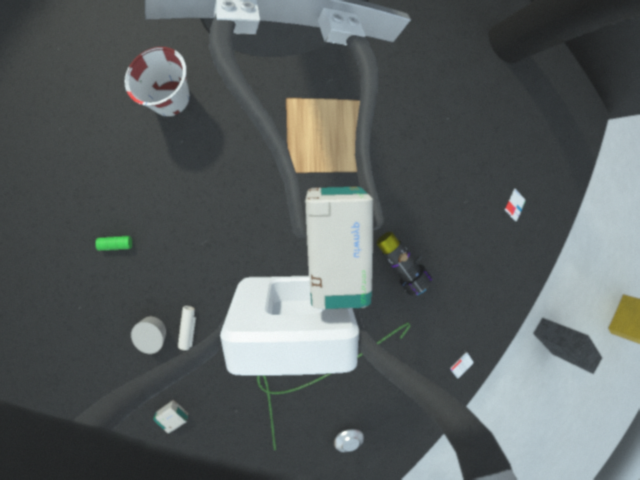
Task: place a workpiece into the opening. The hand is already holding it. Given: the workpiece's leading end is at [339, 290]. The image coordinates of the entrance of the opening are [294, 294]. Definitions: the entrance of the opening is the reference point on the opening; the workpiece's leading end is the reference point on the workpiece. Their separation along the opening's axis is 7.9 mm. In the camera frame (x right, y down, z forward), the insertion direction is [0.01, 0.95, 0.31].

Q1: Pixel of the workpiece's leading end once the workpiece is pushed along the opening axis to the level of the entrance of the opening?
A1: [338, 310]

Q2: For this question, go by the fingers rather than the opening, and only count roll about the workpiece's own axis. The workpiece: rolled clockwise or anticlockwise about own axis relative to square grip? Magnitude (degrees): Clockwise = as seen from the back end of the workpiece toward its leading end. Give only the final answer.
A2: clockwise, 23.8°

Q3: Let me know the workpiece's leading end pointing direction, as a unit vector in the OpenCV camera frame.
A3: [0.03, 0.96, 0.28]

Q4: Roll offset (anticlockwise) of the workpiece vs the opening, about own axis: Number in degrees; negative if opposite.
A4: -3.3

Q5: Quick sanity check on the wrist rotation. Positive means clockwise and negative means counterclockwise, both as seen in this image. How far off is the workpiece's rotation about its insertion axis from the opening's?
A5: 3.3°

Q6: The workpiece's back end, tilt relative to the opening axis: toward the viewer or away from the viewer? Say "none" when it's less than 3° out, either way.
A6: none

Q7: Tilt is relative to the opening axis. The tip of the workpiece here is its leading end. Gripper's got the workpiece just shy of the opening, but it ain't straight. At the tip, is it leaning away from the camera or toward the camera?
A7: Toward

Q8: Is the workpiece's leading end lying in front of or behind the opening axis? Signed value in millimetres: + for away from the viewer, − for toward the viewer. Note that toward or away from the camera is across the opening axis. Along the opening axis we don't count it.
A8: -12.4

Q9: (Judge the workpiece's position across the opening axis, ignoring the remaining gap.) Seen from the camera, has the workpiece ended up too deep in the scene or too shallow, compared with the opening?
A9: Too shallow

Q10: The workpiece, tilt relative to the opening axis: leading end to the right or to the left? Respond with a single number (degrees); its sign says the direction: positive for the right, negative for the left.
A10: +1.5

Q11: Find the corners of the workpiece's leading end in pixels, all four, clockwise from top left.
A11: [313, 276], [360, 274], [370, 307], [312, 309]

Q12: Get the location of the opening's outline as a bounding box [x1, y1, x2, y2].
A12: [266, 278, 322, 314]

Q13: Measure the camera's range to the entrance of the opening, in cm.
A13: 12.3 cm

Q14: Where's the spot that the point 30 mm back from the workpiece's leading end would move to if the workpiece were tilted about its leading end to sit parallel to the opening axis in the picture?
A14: [340, 200]

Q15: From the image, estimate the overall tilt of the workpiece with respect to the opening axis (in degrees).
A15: 2.4°
